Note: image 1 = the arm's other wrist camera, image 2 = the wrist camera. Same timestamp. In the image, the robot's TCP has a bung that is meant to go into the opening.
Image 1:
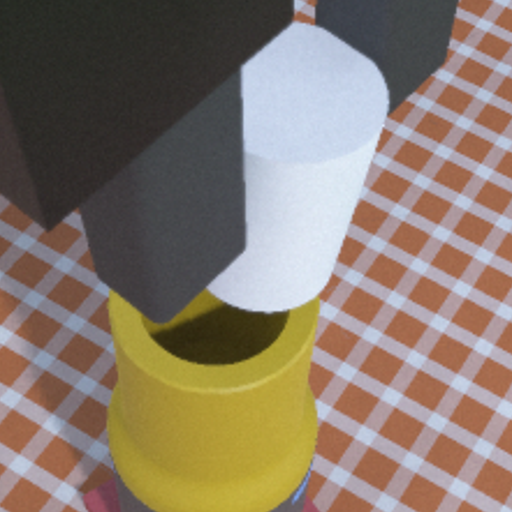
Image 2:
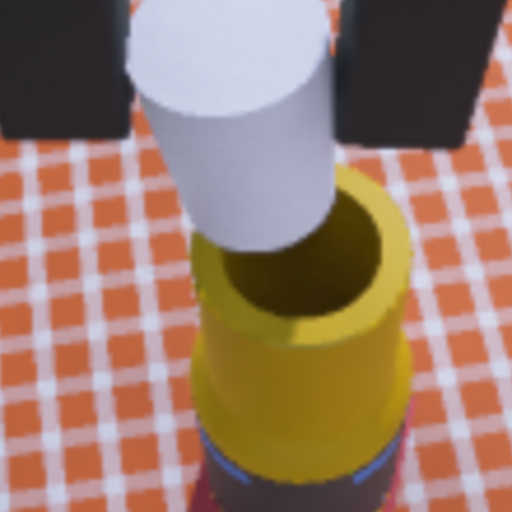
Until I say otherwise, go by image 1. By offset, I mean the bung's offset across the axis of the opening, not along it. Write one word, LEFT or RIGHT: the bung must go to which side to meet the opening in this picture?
LEFT

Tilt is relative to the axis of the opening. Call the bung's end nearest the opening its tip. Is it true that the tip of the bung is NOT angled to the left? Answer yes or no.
no

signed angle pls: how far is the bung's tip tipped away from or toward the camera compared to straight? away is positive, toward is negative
-4°

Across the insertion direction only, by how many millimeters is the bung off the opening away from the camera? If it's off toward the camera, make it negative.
+1.5 mm

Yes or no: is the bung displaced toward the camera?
No

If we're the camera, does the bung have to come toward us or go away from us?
toward us
